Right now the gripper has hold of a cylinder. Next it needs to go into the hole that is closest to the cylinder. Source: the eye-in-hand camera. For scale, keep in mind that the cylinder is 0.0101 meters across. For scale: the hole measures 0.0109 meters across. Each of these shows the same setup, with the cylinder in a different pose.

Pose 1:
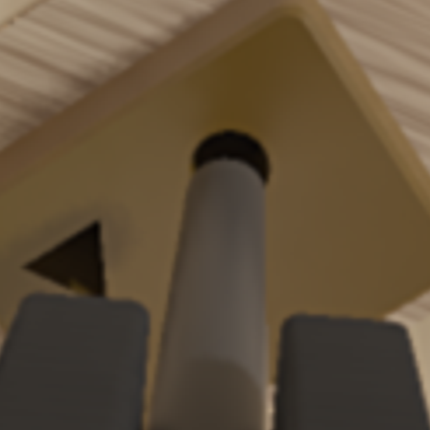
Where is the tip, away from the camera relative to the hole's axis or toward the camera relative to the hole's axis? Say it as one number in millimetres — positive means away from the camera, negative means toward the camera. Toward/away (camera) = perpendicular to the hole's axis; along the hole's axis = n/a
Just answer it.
+0.2
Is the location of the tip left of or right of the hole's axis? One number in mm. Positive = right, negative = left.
-0.3
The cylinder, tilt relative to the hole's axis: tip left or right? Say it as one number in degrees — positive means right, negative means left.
0
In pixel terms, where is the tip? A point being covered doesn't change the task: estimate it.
(225, 196)

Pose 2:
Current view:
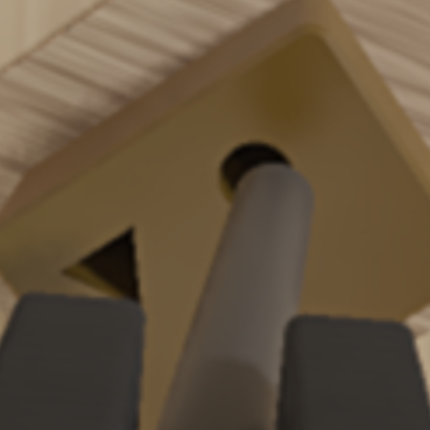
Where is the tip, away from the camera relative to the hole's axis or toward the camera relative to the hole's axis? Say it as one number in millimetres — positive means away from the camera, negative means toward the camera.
-4.0
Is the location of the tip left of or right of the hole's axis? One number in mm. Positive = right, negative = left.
+2.8
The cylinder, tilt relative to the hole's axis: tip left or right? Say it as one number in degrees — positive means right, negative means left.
+3
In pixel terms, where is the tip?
(275, 200)

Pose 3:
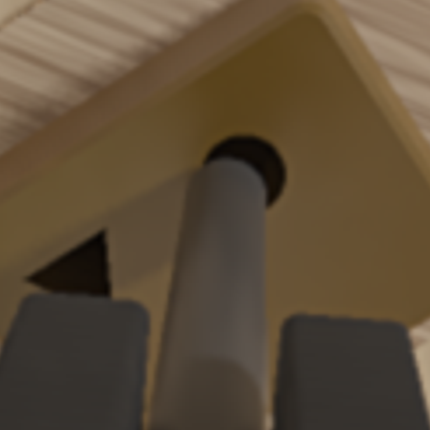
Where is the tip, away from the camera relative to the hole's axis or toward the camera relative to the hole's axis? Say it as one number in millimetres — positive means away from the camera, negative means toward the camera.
+2.5
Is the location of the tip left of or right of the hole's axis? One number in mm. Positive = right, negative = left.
-2.1
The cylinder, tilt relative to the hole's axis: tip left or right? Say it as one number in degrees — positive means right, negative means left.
0
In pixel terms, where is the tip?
(225, 195)

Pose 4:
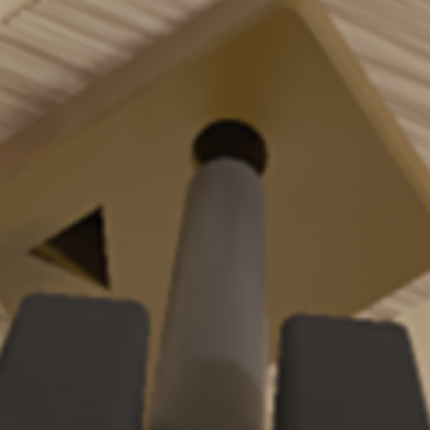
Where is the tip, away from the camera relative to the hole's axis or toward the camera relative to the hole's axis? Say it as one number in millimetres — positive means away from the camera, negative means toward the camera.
0.0
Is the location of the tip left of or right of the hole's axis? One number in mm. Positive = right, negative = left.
0.0
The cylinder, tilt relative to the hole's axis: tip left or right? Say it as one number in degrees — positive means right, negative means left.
0
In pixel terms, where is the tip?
(225, 195)

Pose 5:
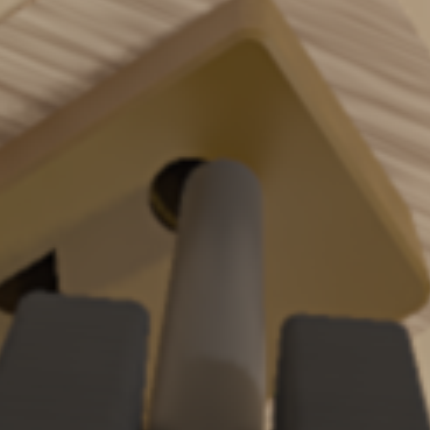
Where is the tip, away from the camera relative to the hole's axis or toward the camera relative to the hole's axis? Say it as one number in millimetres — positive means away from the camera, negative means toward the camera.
-2.0
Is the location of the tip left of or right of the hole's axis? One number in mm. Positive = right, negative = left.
+4.1
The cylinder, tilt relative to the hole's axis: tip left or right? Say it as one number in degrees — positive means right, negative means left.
0
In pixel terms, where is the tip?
(223, 195)

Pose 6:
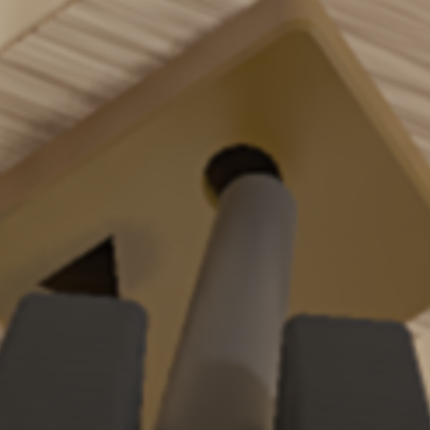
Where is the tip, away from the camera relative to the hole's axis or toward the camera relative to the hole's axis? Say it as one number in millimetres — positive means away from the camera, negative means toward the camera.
+0.1
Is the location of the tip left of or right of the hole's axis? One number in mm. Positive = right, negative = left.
+2.2
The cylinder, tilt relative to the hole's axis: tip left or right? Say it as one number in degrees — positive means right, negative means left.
+3
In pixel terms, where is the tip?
(257, 211)

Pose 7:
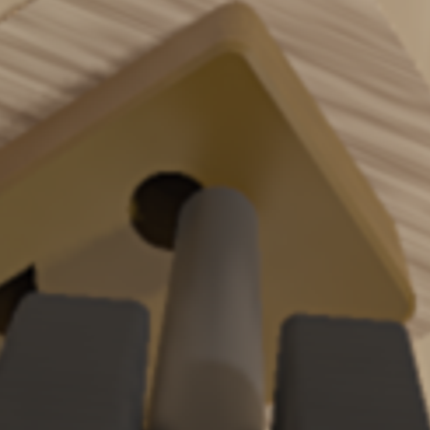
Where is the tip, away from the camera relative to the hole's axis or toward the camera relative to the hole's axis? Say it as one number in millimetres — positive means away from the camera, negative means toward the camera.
+0.2
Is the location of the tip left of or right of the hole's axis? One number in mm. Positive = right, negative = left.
+6.3
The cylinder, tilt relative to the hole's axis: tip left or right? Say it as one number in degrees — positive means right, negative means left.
0
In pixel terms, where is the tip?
(218, 223)

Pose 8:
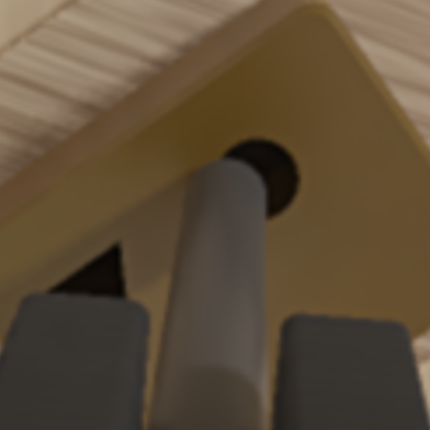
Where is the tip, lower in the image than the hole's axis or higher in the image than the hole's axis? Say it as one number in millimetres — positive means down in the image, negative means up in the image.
+1.8
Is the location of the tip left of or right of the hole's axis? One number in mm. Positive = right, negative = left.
-4.0
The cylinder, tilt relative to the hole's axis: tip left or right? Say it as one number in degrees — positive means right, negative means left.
+3
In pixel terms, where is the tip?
(225, 195)
